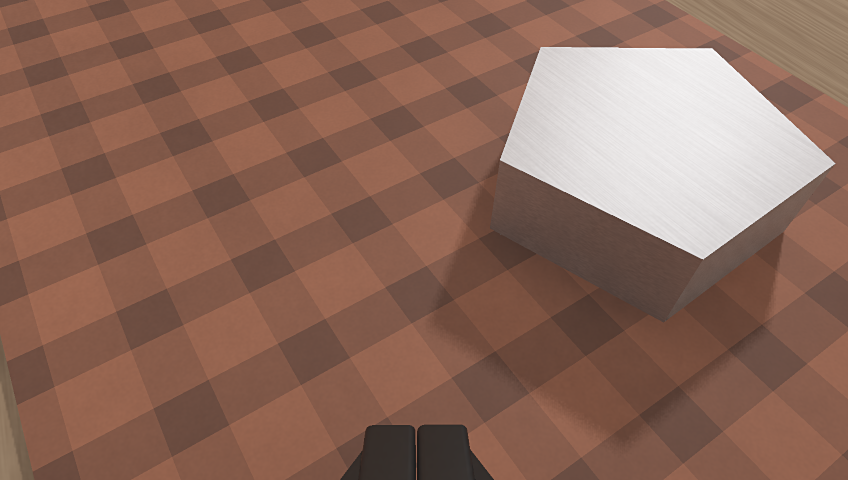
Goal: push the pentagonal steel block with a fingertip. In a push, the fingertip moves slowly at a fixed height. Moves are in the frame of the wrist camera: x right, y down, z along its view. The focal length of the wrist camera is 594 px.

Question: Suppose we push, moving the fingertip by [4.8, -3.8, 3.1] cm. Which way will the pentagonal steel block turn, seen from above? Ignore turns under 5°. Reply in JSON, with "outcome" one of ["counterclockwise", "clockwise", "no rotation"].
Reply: {"outcome": "counterclockwise"}
